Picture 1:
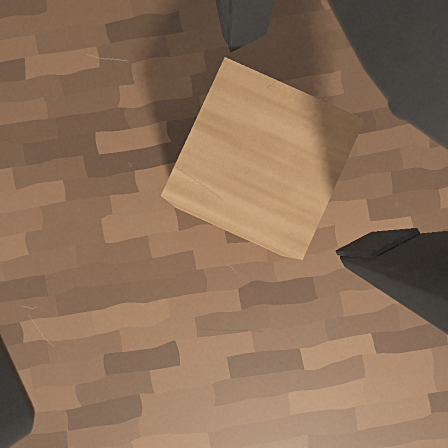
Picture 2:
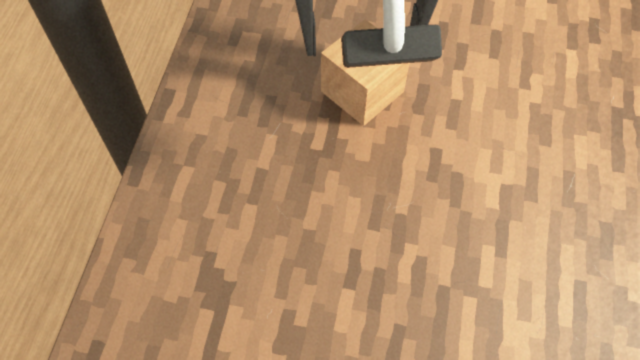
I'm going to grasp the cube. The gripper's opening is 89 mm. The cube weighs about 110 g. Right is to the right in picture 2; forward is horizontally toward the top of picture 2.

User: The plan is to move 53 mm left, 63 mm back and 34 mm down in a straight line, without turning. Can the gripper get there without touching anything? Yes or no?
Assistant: No
